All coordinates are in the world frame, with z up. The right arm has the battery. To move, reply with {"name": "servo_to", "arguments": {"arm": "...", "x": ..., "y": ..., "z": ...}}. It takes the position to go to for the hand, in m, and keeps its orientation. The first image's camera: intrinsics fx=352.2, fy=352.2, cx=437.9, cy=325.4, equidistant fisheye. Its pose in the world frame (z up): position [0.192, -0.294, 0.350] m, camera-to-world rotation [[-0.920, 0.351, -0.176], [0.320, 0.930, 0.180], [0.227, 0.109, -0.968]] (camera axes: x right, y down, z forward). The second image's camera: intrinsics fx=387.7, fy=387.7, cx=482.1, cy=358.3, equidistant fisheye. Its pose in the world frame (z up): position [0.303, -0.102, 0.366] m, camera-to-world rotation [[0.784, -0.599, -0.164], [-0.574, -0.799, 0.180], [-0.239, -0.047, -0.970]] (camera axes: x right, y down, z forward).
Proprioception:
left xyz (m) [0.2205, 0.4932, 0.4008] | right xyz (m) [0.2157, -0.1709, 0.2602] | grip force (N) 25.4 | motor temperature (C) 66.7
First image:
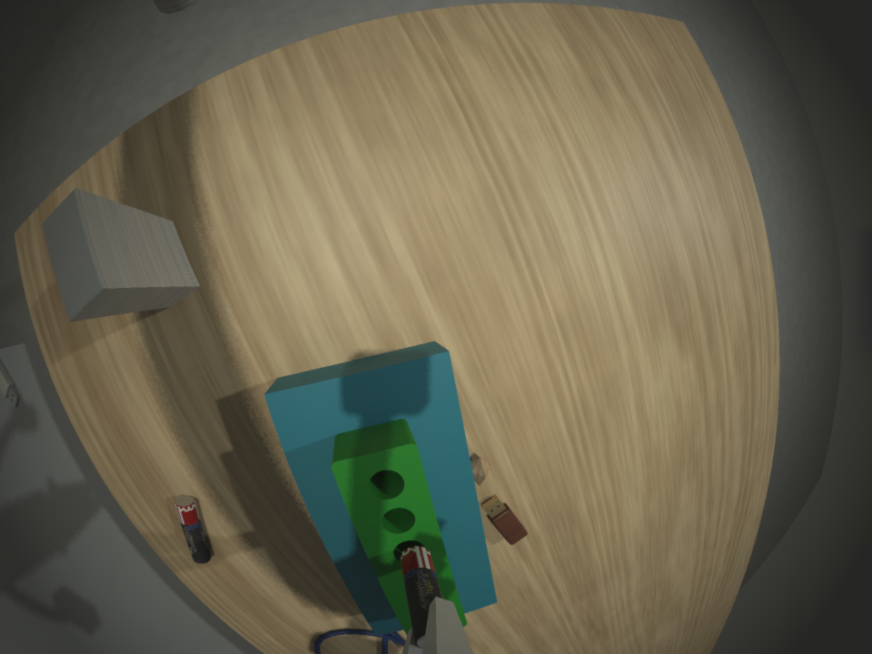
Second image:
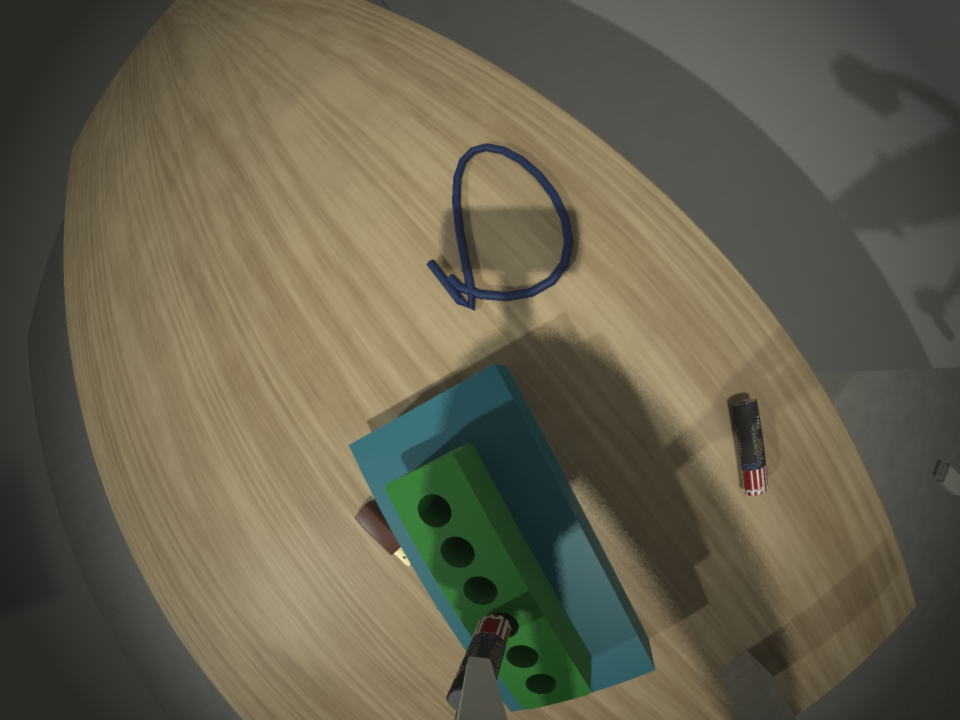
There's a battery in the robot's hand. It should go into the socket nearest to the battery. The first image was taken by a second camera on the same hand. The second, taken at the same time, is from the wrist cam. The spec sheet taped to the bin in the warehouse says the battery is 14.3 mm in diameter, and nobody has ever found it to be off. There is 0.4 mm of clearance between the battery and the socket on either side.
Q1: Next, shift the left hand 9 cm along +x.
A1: {"name": "servo_to", "arguments": {"arm": "left", "x": 0.3105, "y": 0.4932, "z": 0.4008}}

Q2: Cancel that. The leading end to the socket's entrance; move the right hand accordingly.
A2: {"name": "servo_to", "arguments": {"arm": "right", "x": 0.2175, "y": -0.1731, "z": 0.2579}}

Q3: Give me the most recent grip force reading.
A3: 25.4 N
